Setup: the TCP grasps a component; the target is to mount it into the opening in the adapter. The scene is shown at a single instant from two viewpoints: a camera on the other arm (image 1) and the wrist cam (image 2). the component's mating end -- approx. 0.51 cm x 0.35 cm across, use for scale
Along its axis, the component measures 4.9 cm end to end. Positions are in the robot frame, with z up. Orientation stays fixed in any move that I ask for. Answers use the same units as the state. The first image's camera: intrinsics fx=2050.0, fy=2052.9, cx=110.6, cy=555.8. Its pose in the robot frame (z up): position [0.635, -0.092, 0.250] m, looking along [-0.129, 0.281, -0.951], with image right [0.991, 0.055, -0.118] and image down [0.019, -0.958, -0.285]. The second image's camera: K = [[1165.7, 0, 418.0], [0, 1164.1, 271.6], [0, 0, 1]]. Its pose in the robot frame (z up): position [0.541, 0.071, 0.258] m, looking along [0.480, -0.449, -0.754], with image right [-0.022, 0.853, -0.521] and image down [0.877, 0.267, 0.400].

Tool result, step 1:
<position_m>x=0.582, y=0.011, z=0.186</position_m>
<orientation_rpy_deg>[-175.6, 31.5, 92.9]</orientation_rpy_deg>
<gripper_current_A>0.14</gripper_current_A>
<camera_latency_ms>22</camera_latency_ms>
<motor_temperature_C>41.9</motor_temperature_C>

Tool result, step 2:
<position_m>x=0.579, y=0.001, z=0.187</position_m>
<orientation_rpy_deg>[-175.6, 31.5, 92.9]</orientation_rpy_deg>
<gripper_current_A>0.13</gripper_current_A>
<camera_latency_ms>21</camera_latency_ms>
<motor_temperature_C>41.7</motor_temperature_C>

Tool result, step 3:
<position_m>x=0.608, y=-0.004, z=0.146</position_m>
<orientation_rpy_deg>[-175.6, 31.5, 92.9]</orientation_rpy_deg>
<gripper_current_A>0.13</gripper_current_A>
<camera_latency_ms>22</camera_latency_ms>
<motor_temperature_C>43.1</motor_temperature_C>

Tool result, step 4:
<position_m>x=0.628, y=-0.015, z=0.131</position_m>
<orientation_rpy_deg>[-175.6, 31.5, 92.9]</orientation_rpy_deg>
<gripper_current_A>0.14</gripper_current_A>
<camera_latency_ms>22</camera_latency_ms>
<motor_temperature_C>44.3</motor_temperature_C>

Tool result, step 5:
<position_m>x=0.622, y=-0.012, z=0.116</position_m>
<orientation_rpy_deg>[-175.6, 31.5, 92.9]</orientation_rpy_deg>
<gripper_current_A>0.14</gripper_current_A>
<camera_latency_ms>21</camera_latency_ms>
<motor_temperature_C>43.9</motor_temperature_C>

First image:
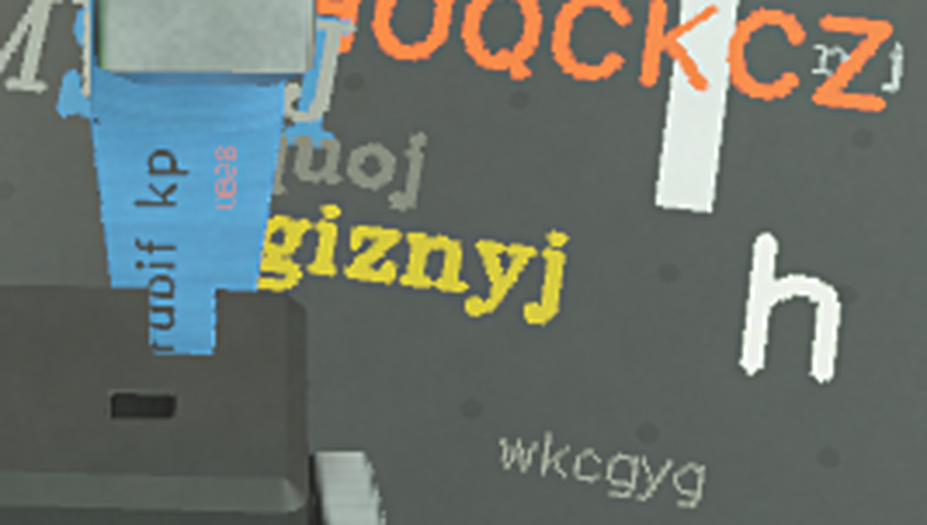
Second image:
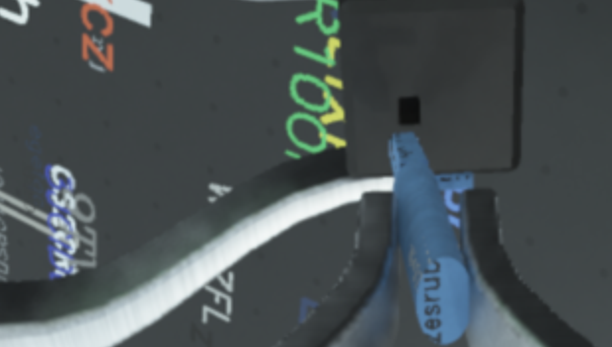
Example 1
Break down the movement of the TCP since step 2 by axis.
x=0.043, y=-0.013, z=-0.071
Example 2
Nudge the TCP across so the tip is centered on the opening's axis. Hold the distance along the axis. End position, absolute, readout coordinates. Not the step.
x=0.618, y=-0.010, z=0.115
